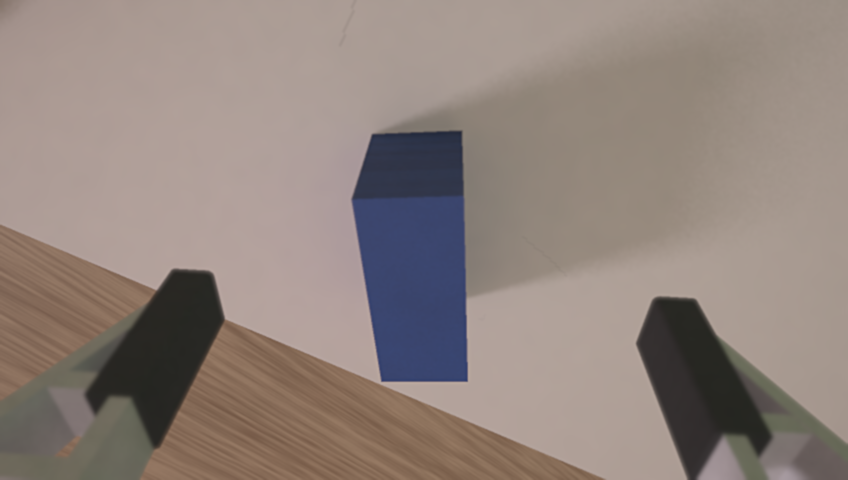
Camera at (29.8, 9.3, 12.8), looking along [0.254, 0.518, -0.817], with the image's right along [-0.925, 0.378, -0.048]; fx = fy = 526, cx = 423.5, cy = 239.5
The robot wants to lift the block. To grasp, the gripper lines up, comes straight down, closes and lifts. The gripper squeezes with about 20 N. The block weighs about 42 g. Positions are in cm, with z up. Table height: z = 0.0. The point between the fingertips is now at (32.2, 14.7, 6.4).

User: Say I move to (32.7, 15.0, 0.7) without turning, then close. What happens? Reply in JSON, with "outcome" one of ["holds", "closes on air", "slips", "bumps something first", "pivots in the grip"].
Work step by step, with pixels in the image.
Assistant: Open fingertips: (292, 164) and (558, 178)
Their height above the table: 0.7 cm
Way in: clear.
The fingers overlap it by 2.7 cm from their tips.
Width at the pads: 2.3 cm
Once gripped, the pads press on it head-on.
Weight: about 42 g
Center of mass: (420, 259), 2.1 cm horizontally from the middle of where it's gripped
The pads can hold that.
Answer: {"outcome": "holds"}

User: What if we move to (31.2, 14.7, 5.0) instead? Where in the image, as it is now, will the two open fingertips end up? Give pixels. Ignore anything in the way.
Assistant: (294, 229) and (675, 250)

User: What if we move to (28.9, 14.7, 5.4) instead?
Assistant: (408, 207) and (832, 230)
